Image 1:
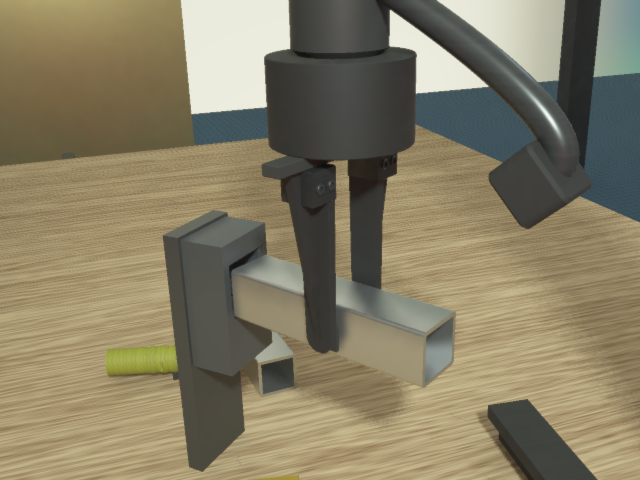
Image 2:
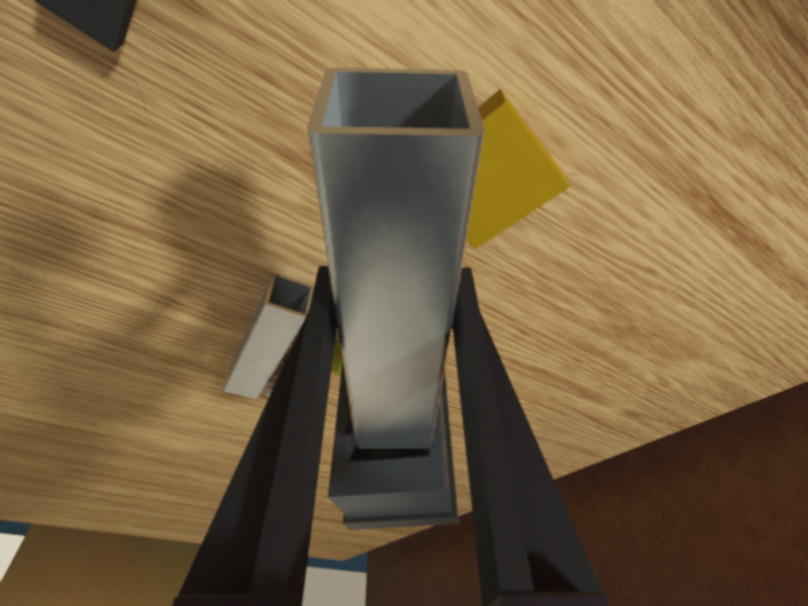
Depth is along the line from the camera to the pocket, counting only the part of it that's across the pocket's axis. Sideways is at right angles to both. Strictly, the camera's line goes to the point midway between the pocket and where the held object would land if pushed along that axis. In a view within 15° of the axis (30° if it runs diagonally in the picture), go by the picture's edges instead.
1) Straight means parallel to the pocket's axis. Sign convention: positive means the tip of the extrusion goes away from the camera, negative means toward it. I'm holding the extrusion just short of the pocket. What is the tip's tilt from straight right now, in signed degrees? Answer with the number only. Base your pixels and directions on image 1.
10

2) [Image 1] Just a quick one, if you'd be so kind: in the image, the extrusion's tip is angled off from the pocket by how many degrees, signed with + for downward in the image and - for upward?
-5°

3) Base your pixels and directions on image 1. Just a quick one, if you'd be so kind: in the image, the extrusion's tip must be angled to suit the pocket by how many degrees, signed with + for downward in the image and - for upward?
+5°

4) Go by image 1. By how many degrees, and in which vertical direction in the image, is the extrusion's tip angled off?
5° up

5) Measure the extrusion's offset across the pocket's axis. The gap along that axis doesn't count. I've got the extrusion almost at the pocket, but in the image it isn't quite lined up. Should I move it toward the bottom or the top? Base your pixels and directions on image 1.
top

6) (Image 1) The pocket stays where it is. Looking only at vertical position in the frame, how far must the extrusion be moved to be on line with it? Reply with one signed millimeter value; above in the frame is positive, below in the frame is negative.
+1.7 mm

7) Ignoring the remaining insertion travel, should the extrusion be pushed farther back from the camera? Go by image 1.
Yes.
